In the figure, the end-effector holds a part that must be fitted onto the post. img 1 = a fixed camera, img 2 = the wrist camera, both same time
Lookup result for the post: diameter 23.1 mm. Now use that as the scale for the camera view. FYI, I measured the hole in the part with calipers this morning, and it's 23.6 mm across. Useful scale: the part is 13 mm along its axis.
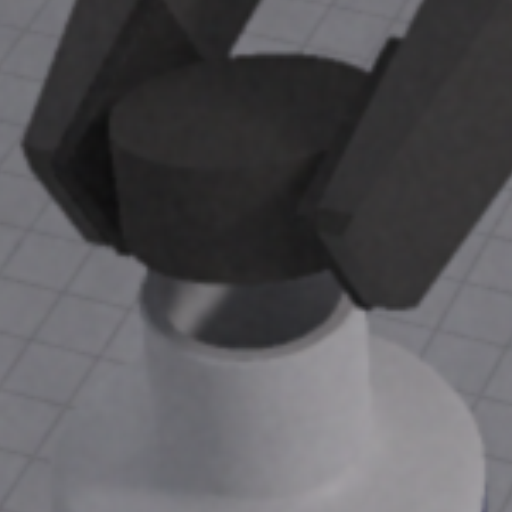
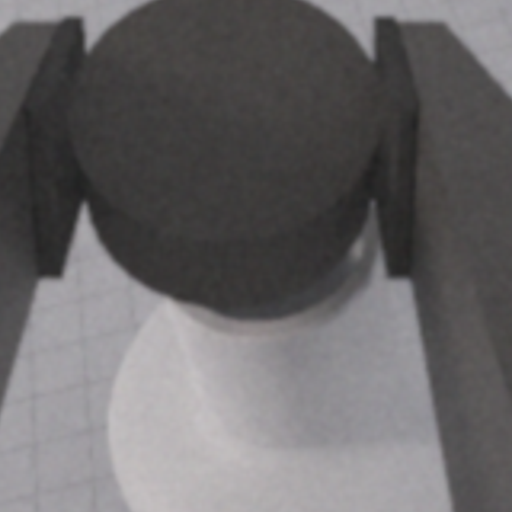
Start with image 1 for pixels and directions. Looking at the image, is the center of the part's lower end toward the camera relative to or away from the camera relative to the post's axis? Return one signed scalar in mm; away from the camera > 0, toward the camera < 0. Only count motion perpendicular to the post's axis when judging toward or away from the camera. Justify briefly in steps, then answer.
Image 1: bottom at (260, 224), post at (251, 287)
Image 2: bottom at (229, 179), post at (268, 243)
Let g be the gap along the axis, d the offset away from image 1's camera, and s the offset to the right in image 1
s ≈ 1.4 mm
In image 1 it looks 6.1 mm out along the axis: 0.75 g + 0.66 d = 6.1
In image 2 it looks 6.9 mm out along the axis: 0.66 g - 0.69 d - 0.3 s = 6.9
Solving: g = 9.5 mm, d = -1.5 mm
Answer: -1.5
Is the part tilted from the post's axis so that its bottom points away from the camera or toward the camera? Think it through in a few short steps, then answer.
If it were straight, the part would be seen about 49° from end-on
It's seen about 65° from end-on
Its back end leans 65 - 49 = 16° away from the camera, so its bottom points toward the camera
Answer: Toward
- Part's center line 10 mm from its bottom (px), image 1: (249, 132)
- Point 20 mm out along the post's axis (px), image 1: (238, 134)
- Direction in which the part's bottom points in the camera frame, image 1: [0.09, 0.84, 0.53]
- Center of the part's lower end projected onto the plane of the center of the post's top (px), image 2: (248, 243)
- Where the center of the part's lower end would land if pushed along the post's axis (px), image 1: (265, 295)
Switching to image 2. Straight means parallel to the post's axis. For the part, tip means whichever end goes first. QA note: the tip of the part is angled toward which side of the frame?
Left
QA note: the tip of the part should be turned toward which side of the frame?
Right
